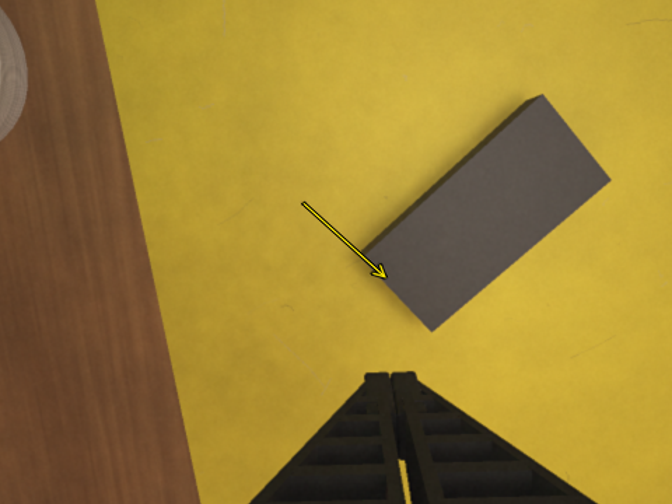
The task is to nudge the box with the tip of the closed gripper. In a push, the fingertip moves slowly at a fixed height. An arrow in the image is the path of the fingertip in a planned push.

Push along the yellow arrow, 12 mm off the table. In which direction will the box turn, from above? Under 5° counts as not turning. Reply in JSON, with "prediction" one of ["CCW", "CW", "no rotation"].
{"prediction": "CCW"}
